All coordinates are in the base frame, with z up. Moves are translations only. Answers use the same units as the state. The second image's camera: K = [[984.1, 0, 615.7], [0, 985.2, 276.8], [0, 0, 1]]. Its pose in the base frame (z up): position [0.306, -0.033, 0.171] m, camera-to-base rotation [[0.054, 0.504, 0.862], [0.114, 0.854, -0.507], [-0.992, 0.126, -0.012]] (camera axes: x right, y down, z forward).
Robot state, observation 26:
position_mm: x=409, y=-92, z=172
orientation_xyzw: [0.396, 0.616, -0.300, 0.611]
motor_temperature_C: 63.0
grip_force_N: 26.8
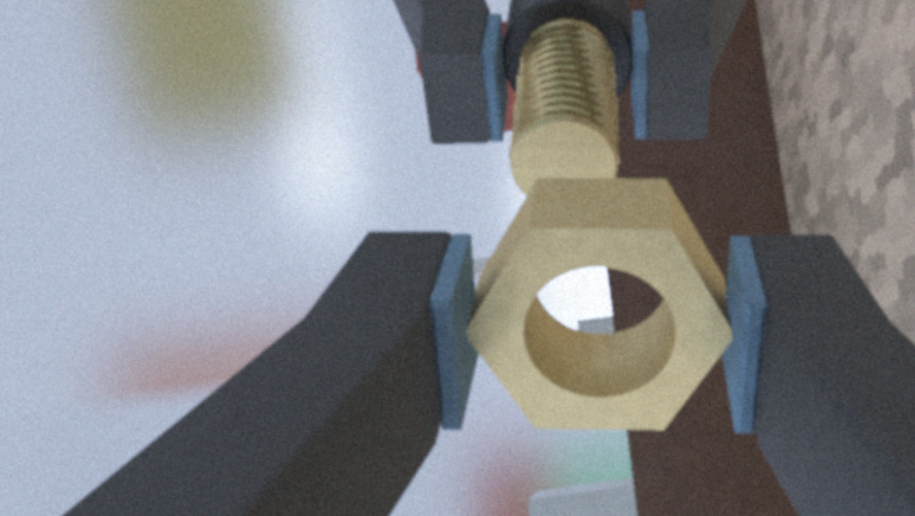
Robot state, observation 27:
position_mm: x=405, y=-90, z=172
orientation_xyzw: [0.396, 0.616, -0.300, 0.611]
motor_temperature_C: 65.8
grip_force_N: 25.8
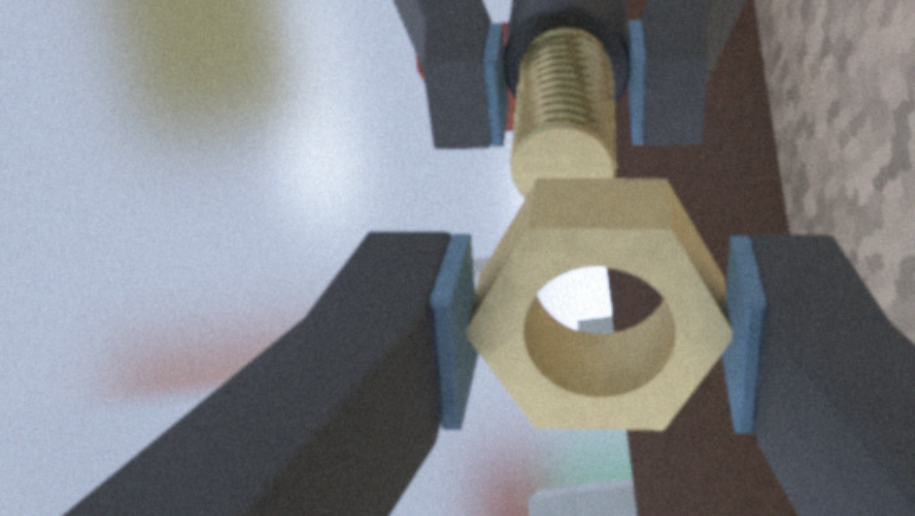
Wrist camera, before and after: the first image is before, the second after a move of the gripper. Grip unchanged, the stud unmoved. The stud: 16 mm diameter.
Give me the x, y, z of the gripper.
x=405, y=-90, z=172
